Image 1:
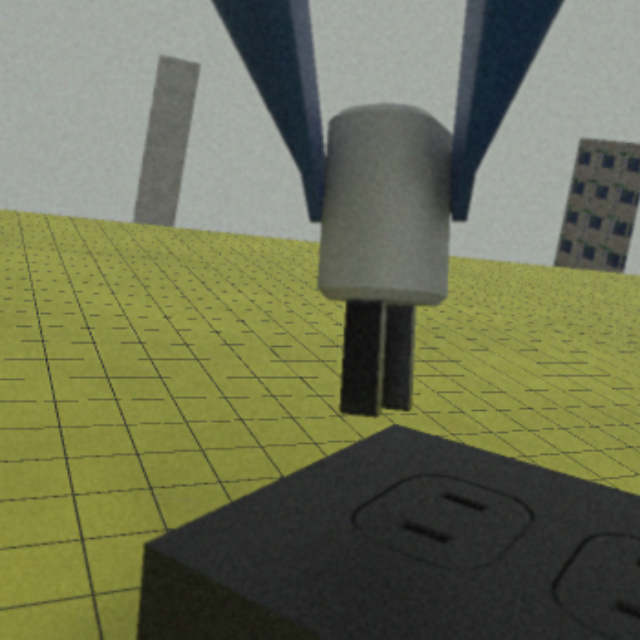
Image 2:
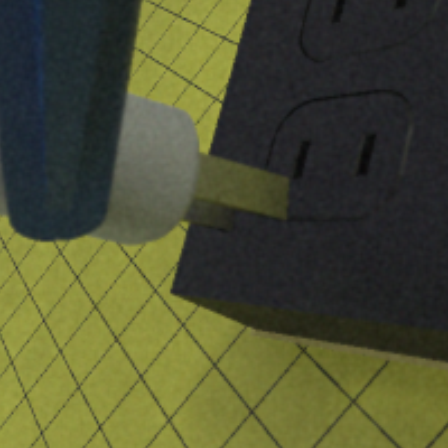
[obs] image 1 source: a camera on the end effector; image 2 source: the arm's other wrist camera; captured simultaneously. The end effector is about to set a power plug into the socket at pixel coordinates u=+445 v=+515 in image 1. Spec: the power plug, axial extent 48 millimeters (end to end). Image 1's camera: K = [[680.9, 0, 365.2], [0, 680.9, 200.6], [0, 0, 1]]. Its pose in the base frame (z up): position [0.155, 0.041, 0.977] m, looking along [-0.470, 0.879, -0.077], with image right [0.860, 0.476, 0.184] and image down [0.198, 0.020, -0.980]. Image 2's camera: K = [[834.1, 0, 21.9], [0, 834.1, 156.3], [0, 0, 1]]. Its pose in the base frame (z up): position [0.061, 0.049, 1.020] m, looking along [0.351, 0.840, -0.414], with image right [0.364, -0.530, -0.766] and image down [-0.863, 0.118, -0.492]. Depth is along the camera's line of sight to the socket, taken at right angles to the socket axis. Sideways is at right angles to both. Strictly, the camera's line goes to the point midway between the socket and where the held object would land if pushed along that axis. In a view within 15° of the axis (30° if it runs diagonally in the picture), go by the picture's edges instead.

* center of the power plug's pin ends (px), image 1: [377, 412]
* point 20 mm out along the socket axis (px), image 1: [456, 381]
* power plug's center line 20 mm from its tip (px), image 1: [383, 286]
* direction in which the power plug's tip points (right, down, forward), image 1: [-0.05, 0.98, -0.19]
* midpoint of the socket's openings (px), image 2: [331, 156]
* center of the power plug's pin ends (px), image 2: [258, 207]
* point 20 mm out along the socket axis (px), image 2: [246, 105]
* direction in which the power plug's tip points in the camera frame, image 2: [0.91, 0.24, 0.33]
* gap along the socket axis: 0.0120 m
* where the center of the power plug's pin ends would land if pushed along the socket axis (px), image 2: [310, 233]
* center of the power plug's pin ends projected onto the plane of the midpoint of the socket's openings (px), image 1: [370, 487]

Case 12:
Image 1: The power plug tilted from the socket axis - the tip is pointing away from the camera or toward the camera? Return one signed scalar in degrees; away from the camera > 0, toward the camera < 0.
-12

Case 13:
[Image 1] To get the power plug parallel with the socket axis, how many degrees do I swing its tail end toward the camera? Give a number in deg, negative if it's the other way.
12

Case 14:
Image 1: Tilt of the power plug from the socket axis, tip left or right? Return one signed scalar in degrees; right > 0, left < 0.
3

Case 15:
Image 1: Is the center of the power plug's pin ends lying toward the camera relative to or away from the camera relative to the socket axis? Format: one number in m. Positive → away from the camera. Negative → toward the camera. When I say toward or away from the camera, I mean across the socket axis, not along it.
0.0065

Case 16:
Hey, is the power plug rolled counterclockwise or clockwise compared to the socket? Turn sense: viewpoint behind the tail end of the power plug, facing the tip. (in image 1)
counterclockwise

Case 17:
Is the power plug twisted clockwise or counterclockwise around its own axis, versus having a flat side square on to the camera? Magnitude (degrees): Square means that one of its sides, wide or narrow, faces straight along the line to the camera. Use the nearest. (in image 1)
clockwise, 24°

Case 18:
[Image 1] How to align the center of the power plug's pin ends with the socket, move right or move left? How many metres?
right, 0.0117 m

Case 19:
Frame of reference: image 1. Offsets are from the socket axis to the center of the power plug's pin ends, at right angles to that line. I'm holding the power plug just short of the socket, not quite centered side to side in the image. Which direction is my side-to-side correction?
Rightward.

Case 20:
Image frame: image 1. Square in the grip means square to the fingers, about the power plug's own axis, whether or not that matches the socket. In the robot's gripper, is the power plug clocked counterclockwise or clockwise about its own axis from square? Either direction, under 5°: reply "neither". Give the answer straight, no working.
clockwise

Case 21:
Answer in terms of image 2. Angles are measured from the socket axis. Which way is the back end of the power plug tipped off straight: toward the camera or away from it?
The back end is tipped away from the camera.

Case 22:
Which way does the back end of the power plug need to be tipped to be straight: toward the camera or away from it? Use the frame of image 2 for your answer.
The back end needs to be tipped toward the camera.

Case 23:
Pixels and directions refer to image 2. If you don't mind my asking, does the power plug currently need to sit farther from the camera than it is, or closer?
farther
